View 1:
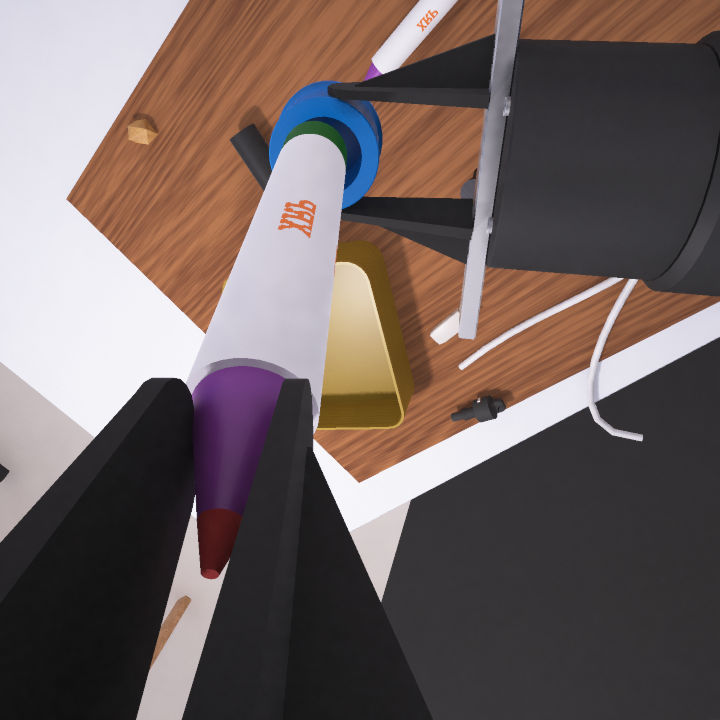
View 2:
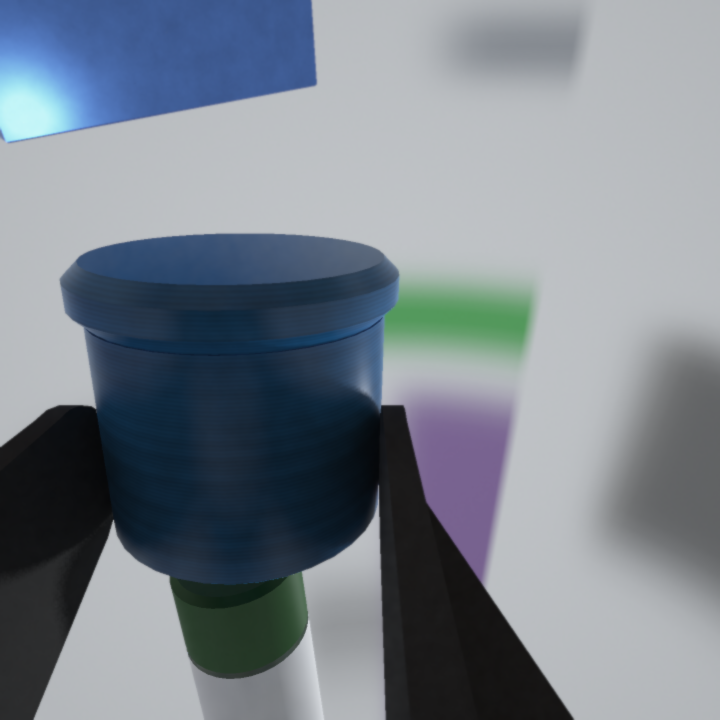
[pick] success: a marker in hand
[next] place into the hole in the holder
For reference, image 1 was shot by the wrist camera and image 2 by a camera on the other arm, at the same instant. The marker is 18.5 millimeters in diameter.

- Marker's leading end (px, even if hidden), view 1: (315, 153)
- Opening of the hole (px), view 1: (324, 157)
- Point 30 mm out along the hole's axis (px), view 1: (316, 182)
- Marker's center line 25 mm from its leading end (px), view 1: (307, 184)
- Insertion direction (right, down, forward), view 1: [0.01, -0.53, 0.85]
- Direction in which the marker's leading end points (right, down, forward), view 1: [0.02, -0.61, 0.79]
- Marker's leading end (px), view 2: (234, 554)
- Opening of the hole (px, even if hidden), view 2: (251, 495)
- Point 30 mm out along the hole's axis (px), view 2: (261, 662)
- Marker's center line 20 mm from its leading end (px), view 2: (254, 658)
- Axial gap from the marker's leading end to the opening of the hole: 11.2 mm
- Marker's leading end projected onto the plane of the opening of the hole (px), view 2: (229, 488)
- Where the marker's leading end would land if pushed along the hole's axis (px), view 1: (318, 145)
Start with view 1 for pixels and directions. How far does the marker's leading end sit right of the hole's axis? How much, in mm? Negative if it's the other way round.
-1.6
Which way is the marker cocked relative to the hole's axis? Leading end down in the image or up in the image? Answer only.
Up
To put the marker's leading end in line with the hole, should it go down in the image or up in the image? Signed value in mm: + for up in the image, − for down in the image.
-3.4
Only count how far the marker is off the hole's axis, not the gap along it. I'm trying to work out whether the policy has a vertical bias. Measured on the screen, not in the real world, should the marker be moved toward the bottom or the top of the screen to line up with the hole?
Bottom
